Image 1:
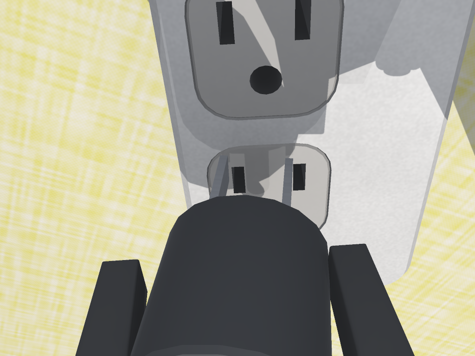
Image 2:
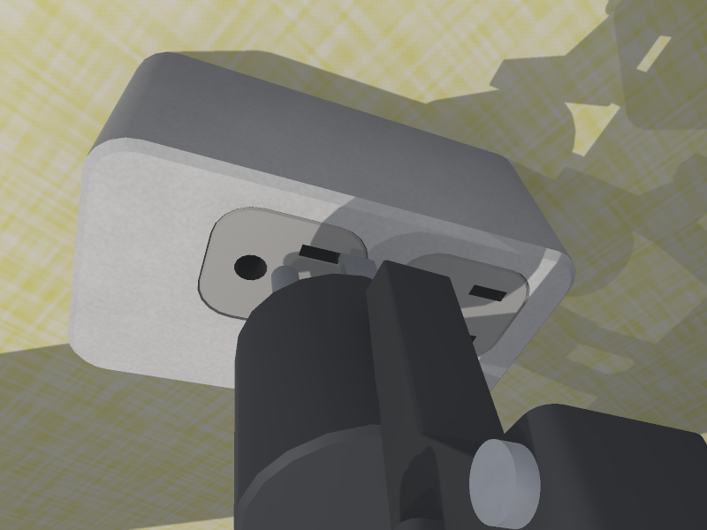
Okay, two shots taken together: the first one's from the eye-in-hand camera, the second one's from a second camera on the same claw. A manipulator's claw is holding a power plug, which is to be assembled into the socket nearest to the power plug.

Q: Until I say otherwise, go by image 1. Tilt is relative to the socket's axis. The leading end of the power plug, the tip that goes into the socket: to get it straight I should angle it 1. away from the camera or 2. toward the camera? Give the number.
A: 2

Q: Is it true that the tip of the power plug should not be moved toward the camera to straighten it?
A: No

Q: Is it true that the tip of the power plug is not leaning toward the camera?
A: Yes

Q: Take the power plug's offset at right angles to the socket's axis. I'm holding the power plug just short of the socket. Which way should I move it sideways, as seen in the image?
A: Right.

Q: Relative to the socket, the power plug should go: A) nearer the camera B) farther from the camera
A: B

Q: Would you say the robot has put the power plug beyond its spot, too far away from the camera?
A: No

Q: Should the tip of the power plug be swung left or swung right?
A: It should be swung left.

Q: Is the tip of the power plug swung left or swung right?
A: It's swung right.
